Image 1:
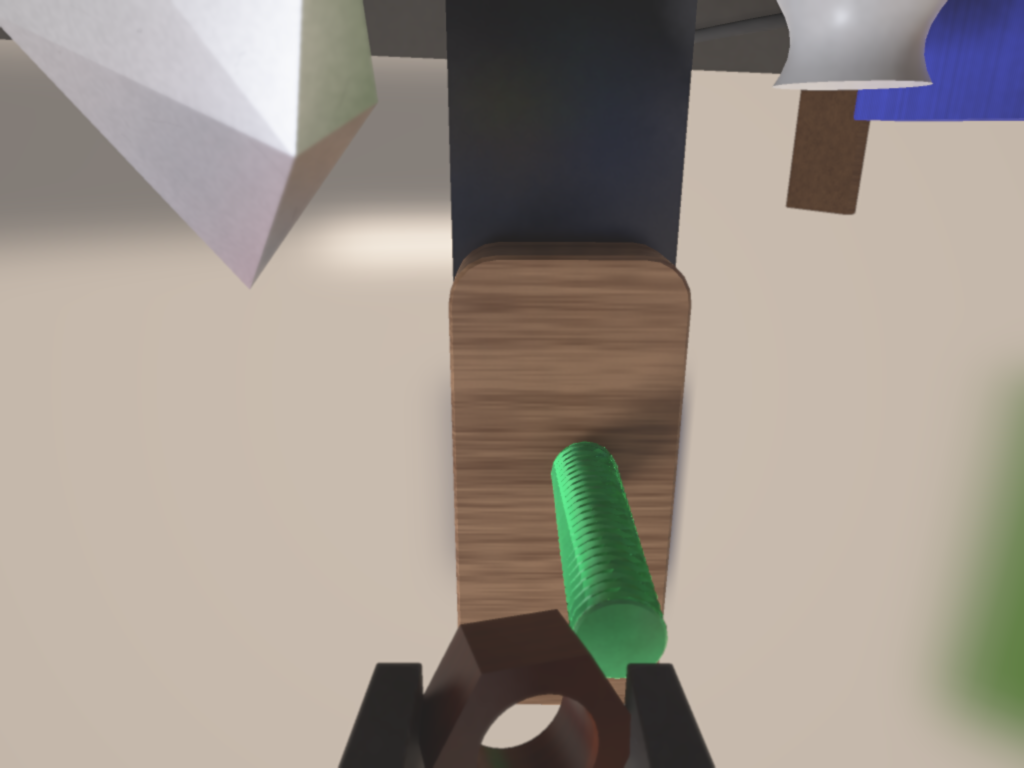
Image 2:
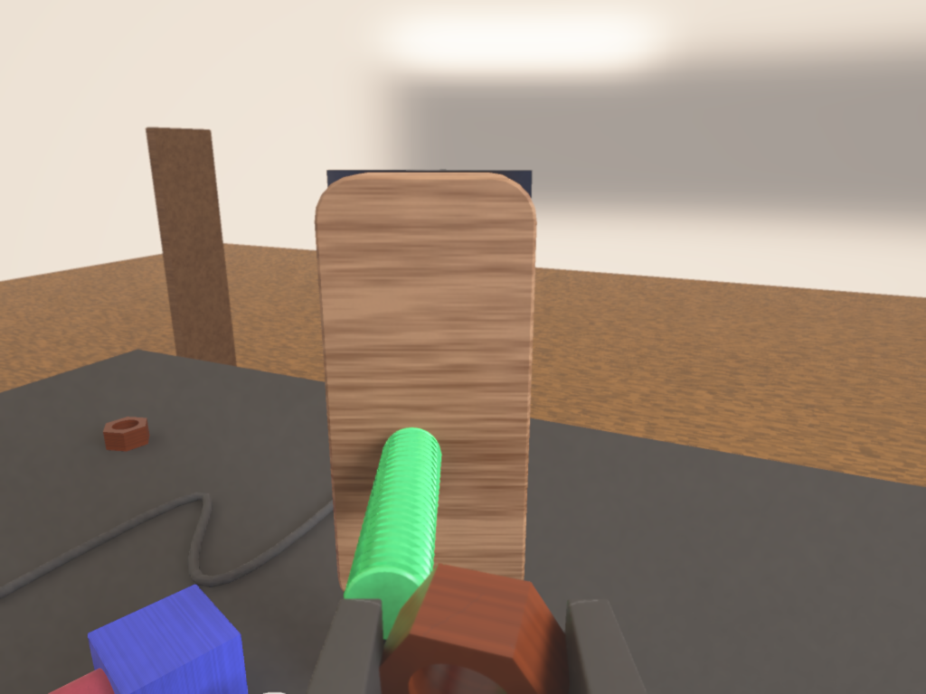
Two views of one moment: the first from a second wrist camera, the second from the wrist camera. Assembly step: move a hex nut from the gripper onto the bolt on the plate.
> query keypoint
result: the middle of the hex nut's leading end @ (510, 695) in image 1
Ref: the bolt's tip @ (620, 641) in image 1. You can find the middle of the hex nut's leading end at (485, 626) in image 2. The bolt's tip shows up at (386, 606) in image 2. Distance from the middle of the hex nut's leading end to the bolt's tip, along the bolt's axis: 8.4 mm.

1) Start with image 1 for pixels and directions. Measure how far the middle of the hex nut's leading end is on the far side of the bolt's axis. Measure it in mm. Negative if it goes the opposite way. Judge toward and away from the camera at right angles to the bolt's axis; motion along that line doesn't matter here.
1

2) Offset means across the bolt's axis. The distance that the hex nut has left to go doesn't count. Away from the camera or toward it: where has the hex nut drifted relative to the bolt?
Away from it

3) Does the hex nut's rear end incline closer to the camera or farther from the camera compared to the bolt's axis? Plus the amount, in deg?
9.3° closer

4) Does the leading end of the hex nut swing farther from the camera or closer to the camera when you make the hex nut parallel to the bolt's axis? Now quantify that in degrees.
9.3° closer

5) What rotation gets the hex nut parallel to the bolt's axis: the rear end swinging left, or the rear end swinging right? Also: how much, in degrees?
17.1° left

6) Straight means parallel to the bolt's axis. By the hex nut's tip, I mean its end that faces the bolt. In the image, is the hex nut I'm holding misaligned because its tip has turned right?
No

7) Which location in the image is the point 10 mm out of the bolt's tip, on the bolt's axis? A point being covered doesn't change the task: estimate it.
(630, 688)

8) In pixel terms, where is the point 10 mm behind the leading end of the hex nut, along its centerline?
(531, 737)

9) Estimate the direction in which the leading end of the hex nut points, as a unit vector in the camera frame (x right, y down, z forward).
[-0.27, -0.14, 0.95]

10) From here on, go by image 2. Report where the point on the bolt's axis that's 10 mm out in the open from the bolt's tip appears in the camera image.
(379, 647)

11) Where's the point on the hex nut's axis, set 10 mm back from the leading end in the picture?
(468, 681)

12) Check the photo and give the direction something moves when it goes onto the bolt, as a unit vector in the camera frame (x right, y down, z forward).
[0.00, -0.30, 0.96]

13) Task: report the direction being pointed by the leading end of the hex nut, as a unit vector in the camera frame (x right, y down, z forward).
[0.28, -0.46, 0.85]

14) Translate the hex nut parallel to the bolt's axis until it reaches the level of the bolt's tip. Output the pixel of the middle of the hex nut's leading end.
(483, 592)

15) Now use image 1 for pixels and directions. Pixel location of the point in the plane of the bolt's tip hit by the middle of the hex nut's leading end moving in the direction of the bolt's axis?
(511, 656)

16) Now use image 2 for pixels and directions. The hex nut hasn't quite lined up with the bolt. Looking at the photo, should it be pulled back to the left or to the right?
It should be pulled back to the left.

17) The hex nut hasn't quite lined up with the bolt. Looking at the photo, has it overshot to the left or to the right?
It has overshot to the right.
